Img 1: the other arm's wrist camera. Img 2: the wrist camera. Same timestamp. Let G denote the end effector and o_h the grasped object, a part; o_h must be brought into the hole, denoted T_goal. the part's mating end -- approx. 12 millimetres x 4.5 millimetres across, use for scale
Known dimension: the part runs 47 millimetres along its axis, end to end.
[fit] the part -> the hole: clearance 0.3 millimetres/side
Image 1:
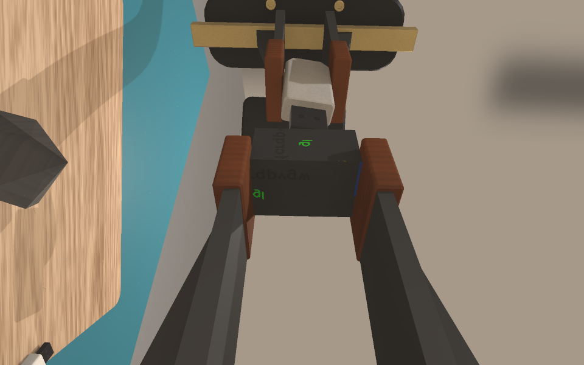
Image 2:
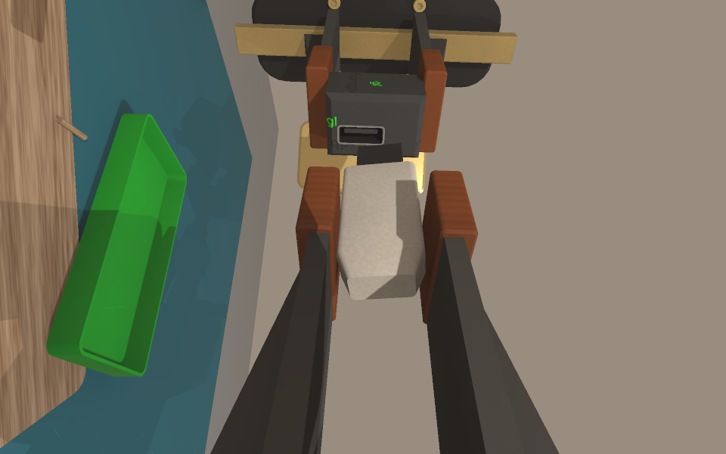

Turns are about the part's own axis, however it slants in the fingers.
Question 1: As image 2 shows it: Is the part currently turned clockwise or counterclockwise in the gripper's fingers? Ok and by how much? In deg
counterclockwise, 8.1°
